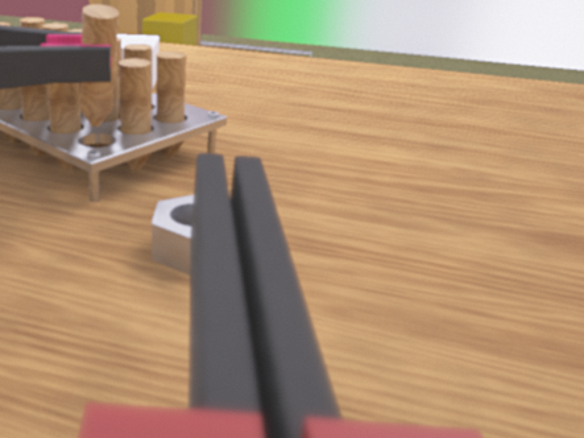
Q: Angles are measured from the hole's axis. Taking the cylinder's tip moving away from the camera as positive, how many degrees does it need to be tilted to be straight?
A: -11°

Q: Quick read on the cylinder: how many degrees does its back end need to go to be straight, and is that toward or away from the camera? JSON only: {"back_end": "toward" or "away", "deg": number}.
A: {"back_end": "away", "deg": 11}

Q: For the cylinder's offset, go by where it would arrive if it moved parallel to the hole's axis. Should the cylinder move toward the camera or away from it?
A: toward

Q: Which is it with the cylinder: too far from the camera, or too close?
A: Too far from the camera, 4 mm.

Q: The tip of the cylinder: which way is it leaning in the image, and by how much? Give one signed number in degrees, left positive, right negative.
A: 5°
